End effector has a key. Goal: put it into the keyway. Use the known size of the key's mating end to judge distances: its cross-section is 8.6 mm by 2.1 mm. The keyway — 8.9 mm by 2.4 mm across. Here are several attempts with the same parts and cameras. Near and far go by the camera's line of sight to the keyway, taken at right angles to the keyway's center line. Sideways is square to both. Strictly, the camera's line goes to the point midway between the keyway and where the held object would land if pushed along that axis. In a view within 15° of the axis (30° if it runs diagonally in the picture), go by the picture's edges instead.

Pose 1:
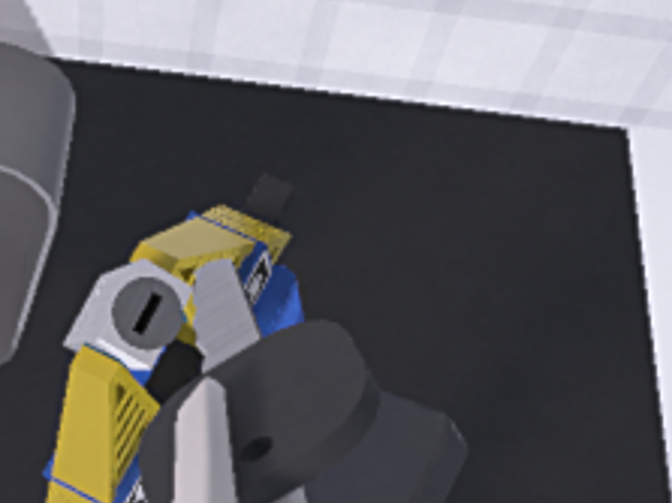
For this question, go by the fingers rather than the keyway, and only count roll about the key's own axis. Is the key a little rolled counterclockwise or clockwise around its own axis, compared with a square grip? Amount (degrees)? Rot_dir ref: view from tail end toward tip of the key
24.1 degrees clockwise

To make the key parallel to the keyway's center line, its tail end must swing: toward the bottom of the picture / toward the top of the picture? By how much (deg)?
26.1 degrees up

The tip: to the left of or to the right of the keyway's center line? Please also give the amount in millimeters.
7 mm left

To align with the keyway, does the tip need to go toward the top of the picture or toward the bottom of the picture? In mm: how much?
3 mm down

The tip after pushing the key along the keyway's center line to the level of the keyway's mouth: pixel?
(115, 298)

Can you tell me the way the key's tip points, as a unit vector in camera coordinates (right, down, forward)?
[-0.07, -0.49, 0.87]

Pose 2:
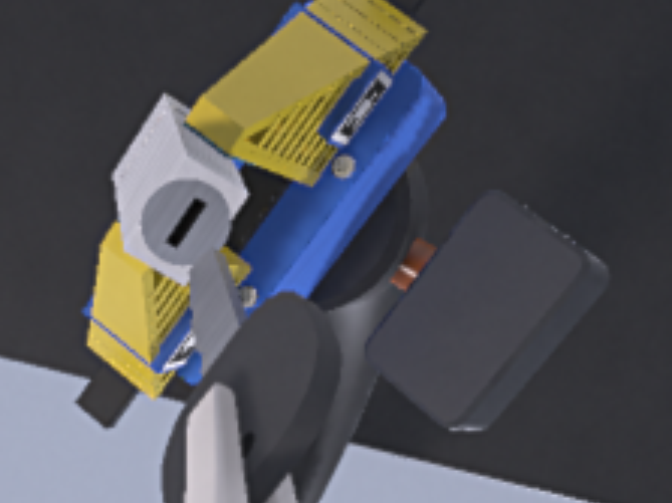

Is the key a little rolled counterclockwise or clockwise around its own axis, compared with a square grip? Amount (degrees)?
0.0 degrees

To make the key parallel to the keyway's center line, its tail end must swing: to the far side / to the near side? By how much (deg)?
0.0 degrees

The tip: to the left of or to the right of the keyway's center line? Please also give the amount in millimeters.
0 mm

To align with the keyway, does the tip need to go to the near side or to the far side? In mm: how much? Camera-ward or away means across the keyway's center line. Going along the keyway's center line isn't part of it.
0 mm

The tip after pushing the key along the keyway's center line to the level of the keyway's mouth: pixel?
(185, 223)

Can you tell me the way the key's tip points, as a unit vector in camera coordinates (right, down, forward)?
[-0.07, -0.49, 0.87]

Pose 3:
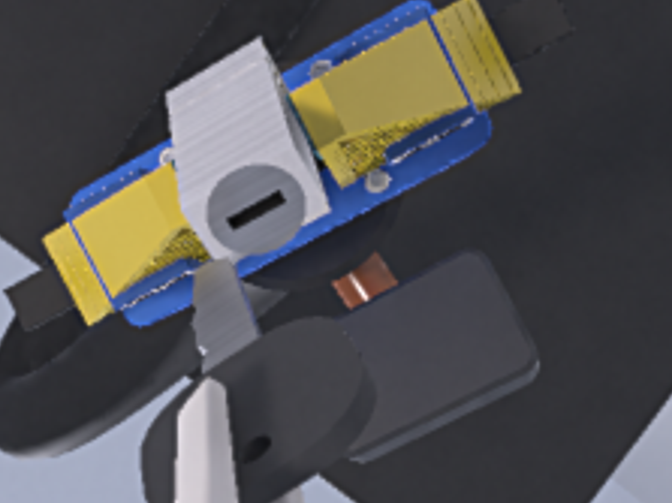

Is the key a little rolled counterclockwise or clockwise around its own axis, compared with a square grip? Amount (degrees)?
21.7 degrees clockwise

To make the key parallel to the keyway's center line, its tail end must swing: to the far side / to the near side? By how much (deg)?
8.9 degrees to the far side

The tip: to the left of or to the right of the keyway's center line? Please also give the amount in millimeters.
9 mm left

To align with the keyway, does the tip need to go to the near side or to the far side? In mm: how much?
6 mm to the near side

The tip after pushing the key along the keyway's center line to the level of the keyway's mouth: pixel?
(202, 256)

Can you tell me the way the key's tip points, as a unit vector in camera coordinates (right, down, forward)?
[-0.07, -0.49, 0.87]

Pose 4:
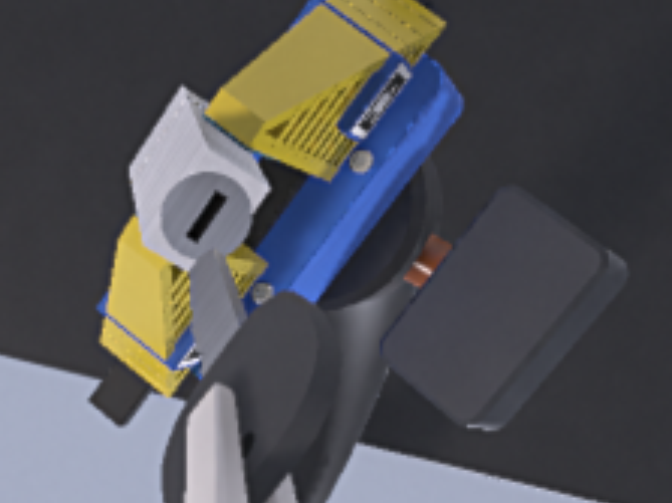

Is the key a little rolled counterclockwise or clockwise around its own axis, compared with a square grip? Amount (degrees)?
0.0 degrees

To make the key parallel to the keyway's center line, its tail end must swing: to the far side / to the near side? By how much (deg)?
0.0 degrees

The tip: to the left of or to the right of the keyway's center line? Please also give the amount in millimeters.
3 mm left

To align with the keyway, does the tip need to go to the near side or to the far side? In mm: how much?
1 mm to the near side

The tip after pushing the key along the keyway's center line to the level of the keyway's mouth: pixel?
(187, 228)

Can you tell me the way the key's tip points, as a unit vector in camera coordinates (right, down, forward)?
[-0.07, -0.49, 0.87]

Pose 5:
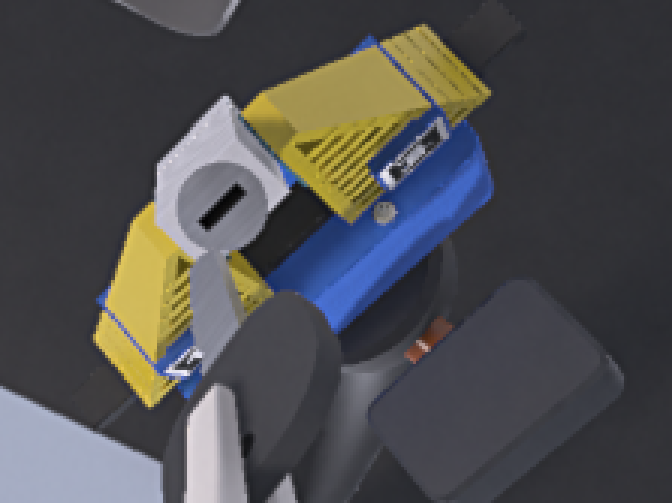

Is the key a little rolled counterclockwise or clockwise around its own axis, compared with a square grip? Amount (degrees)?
0.0 degrees

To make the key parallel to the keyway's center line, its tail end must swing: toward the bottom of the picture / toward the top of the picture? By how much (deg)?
4.1 degrees up

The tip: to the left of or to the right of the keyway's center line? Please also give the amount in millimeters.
4 mm left

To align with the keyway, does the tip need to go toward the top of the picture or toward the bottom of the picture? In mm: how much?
4 mm up

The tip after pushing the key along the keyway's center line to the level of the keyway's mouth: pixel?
(196, 234)

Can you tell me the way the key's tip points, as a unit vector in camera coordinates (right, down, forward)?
[-0.07, -0.49, 0.87]

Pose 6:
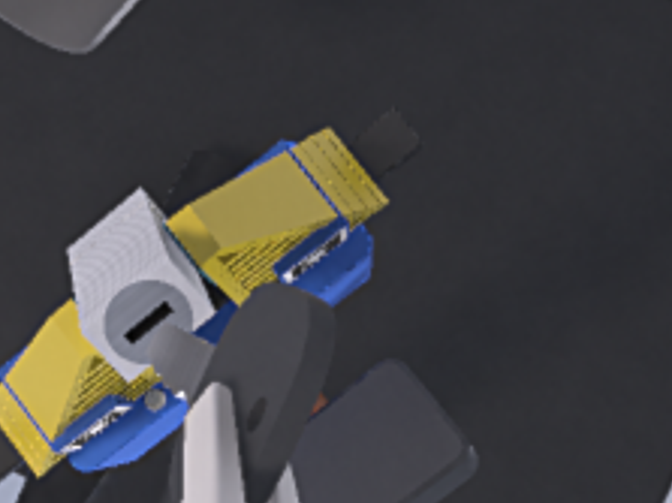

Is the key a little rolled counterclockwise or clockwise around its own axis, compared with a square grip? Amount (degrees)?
6.1 degrees counterclockwise

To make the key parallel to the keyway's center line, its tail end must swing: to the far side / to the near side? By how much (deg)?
12.5 degrees to the far side

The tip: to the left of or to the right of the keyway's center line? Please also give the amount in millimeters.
0 mm

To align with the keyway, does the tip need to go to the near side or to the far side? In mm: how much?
2 mm to the far side

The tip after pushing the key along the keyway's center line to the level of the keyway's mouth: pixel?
(144, 313)

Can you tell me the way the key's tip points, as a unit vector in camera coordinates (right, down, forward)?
[-0.21, -0.21, 0.96]

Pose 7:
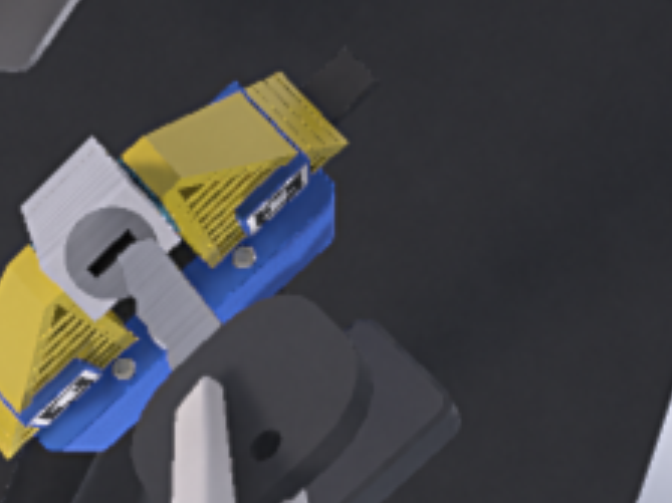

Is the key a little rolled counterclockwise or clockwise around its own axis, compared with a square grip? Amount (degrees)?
14.9 degrees clockwise

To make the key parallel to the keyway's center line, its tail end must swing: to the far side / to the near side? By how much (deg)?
10.7 degrees to the near side

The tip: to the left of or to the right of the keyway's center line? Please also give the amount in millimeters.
2 mm right

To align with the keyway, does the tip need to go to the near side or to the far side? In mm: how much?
2 mm to the far side

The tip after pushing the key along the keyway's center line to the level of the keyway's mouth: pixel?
(117, 237)

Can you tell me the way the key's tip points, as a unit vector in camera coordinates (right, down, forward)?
[-0.29, -0.51, 0.81]

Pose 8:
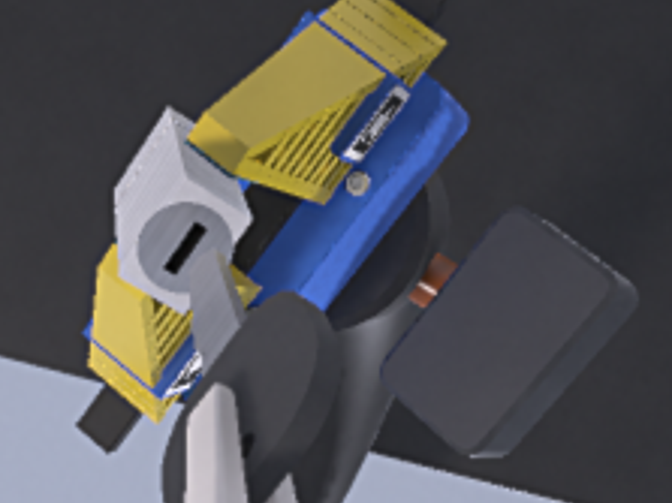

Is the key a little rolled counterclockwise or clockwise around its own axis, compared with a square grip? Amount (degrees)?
0.0 degrees

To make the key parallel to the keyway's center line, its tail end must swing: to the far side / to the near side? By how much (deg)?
0.1 degrees to the near side

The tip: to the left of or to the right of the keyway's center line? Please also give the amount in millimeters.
1 mm right

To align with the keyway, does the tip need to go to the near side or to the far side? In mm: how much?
0 mm

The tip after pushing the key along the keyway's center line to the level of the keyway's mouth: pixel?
(195, 249)

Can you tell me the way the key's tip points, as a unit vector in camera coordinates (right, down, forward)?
[-0.07, -0.49, 0.87]
